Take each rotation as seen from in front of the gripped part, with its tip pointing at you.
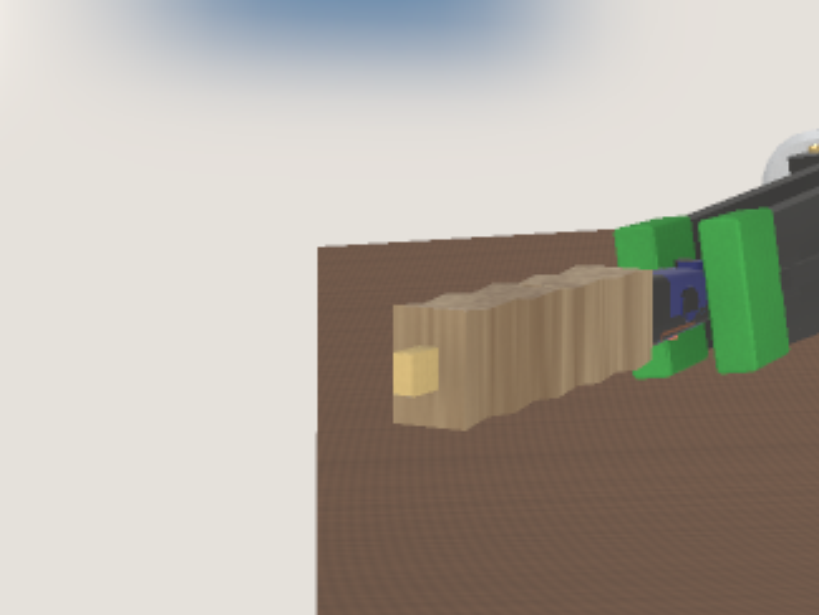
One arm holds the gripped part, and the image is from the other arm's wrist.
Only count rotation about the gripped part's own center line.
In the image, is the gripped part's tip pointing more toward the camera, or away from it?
toward
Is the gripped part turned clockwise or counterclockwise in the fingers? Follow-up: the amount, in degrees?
8° clockwise
